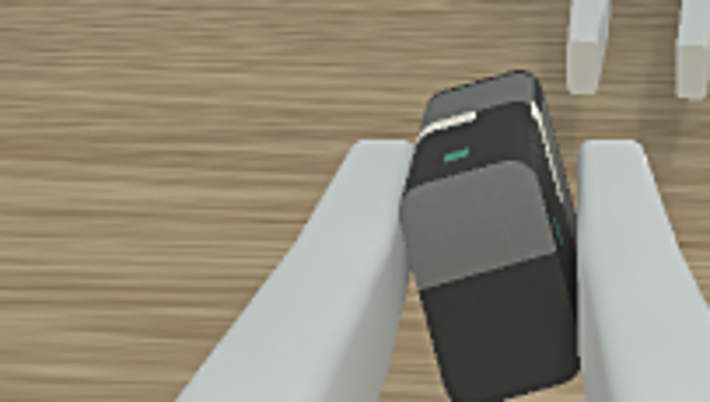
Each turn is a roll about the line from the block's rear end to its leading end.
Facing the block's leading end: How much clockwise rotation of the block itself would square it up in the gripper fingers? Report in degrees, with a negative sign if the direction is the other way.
-16
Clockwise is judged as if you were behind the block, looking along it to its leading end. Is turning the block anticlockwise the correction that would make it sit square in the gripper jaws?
No
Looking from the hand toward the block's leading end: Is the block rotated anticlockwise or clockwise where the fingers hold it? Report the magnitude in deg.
Anticlockwise, 16 deg
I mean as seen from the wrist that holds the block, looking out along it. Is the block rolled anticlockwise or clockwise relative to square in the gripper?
Anticlockwise
